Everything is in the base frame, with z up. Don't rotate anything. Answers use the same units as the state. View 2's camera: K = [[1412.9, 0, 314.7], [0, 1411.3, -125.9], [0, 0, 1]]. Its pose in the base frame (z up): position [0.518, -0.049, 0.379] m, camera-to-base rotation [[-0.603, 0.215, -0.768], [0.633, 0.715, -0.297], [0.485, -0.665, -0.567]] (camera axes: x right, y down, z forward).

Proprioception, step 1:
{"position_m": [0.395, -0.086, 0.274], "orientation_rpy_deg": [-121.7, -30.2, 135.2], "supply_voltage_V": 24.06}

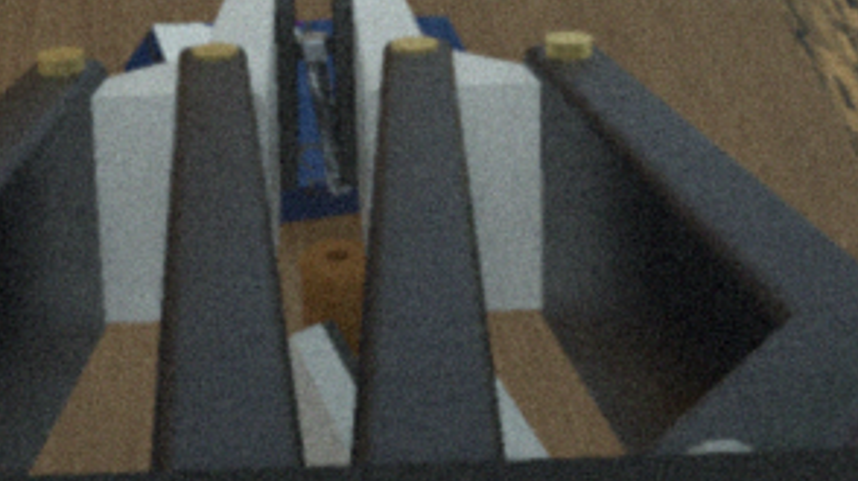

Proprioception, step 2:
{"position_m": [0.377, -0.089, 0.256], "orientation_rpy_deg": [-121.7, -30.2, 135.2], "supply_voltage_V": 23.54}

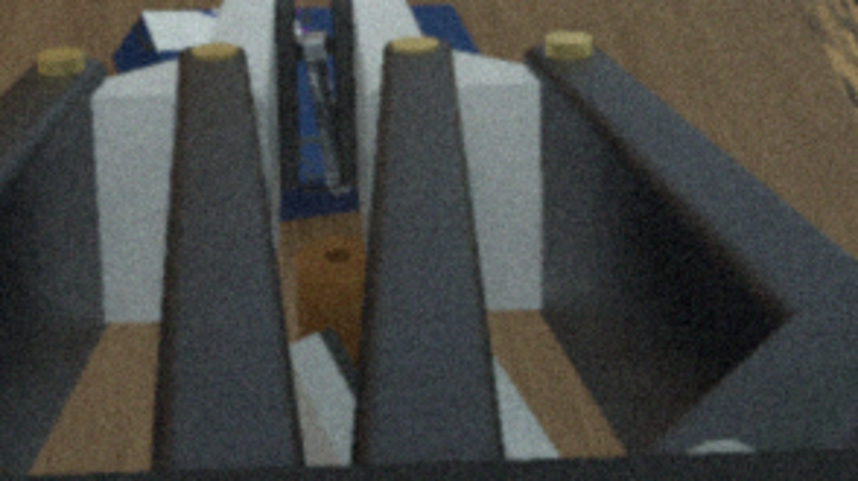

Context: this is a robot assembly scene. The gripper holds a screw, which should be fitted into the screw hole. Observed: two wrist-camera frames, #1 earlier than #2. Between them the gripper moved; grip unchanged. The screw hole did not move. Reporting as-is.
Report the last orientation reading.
[-121.7, -30.2, 135.2]
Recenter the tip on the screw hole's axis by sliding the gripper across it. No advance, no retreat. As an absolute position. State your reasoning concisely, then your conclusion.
Now at [0.377, -0.089, 0.256]
Move by [0.001, 0.000, 0.000]
x: 0.377 + 0.001 = 0.378
y: -0.089 + 0.000 = -0.089
z: 0.256 + 0.000 = 0.256
So: [0.378, -0.089, 0.256]
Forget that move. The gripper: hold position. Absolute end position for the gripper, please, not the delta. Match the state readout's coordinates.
[0.377, -0.089, 0.256]
